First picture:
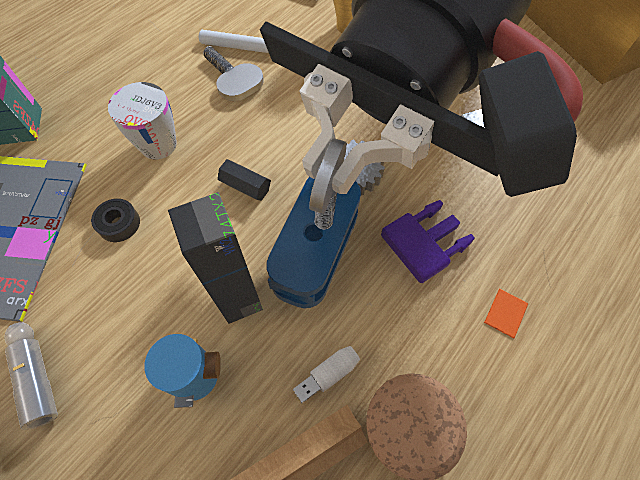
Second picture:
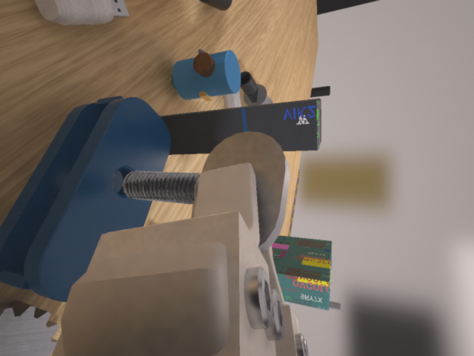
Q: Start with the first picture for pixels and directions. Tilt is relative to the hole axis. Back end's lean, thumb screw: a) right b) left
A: a
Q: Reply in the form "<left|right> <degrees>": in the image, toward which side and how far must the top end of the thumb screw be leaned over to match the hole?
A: left 2
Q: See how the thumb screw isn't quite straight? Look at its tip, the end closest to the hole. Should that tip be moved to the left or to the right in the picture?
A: Right
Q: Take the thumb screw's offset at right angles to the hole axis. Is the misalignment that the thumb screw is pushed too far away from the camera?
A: Yes
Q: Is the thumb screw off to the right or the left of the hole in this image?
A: The right
